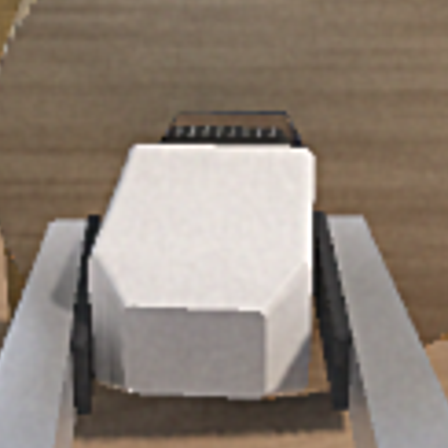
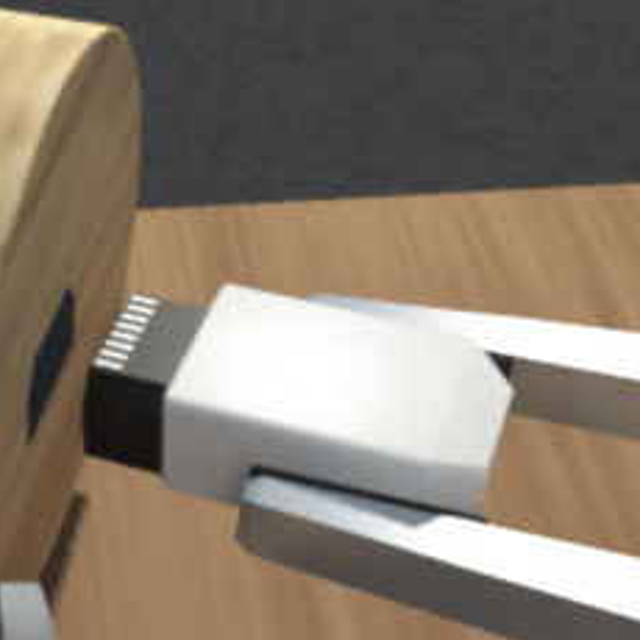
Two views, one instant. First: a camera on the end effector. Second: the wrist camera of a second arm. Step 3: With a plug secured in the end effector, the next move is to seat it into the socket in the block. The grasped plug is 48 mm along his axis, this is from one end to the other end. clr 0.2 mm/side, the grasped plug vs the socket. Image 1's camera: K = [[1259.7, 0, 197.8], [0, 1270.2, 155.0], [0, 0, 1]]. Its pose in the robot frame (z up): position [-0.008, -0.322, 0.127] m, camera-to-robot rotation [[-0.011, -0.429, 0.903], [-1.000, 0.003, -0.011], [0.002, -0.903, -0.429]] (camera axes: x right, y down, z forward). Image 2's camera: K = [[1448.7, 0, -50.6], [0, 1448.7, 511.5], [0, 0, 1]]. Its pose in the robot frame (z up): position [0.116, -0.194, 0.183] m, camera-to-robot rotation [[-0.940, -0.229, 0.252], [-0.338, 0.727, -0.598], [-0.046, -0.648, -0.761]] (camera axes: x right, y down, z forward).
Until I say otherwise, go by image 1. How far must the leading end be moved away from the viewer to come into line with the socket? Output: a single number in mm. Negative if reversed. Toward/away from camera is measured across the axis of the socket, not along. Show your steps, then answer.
Image 1: leading end at (227, 170), socket at (231, 156)
Image 2: leading end at (111, 365), socket at (51, 358)
Let g be the gap along the axis, d the offset away from image 1's camera, and s the offset to the right in image 1
s ≈ -0.7 mm
In image 1 it looks 1.8 mm out along the axis: 0.43 g + 0.9 d = 1.8
In image 2 it looks 7.9 mm out along the axis: 0.98 g + 0.16 d + 0.14 s = 7.9
Solving: g = 8.5 mm, d = -2.1 mm
Answer: 2.1
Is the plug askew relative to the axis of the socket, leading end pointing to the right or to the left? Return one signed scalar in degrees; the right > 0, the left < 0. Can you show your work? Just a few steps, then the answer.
Leading end at (227, 170)
30 mm back along its center line: (209, 270)
If it were straight, that would be at (235, 284)
The difference has a component of 25.2 px to the left
At about 8.59 px/mm, that's 25.2 / 8.59 = 2.9 mm
Its tail end leans asin(2.9 / 30) = 6° that way, so its leading end points to the right
Answer: 6
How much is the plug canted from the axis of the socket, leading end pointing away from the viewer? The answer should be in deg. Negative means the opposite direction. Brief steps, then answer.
If it were straight, the plug would be seen about 26° from end-on
It's seen about 23° from end-on
Its tail end leans 26 - 23 = 3° toward the viewer, so its leading end points away from the viewer
Answer: 3
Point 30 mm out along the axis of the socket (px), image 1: (239, 262)
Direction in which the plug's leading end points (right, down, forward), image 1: [0.09, -0.37, 0.92]
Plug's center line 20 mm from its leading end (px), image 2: (260, 401)
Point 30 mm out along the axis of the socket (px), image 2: (275, 405)
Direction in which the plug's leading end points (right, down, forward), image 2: [-0.90, -0.26, 0.36]
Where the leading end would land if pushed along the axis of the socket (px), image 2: (49, 352)
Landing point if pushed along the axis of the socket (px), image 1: (225, 144)
